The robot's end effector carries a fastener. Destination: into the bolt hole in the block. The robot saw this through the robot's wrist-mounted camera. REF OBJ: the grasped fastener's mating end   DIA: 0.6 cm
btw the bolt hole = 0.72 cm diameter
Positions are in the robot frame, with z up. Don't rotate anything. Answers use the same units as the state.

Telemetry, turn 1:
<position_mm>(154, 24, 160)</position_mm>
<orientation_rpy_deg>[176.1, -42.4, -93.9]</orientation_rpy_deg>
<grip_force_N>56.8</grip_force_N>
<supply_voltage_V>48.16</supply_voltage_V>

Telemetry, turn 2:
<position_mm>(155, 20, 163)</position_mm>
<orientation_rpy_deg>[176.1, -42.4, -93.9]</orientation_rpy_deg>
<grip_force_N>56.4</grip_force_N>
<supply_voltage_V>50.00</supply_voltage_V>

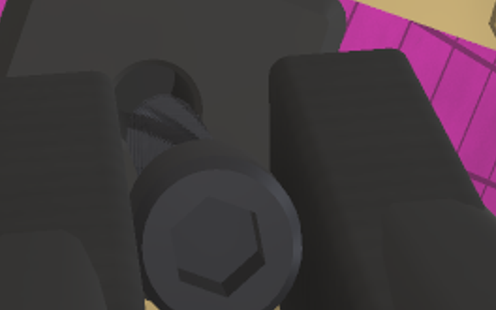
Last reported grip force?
56.4 N
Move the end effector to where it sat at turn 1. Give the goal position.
(154, 24, 160)
